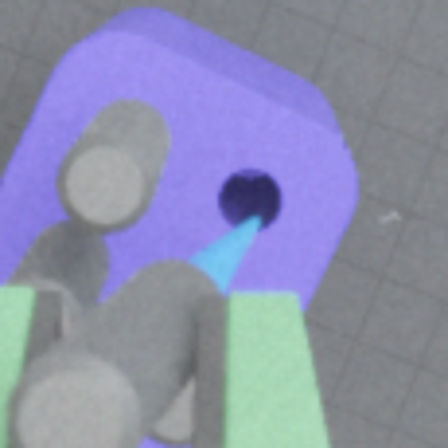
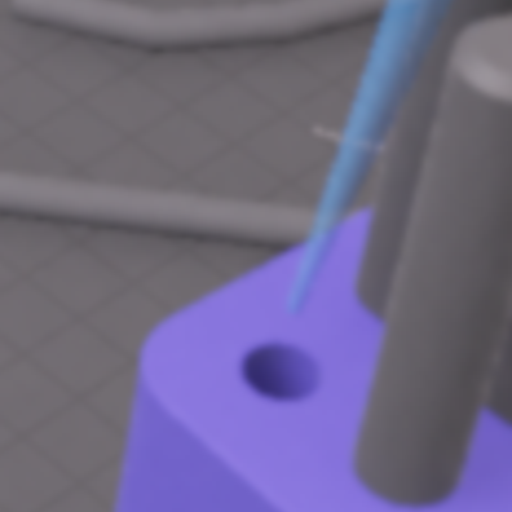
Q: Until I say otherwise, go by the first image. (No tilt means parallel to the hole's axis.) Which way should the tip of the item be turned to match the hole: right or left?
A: Left
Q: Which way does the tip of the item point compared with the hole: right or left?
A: Right
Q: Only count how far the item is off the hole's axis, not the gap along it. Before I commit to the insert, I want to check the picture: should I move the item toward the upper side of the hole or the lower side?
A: Move it toward the upper side in the picture.
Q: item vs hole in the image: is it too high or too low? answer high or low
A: low
